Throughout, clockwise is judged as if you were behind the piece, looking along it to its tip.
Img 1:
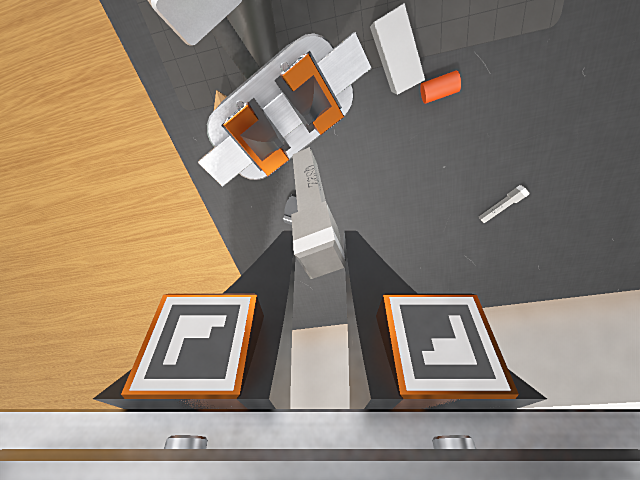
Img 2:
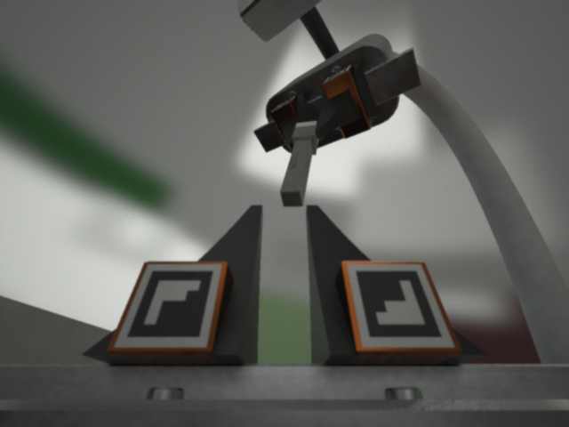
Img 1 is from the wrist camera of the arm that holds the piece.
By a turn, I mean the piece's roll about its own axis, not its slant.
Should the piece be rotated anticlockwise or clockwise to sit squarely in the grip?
Clockwise

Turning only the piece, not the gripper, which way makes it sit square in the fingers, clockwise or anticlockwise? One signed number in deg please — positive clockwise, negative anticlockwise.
21.2
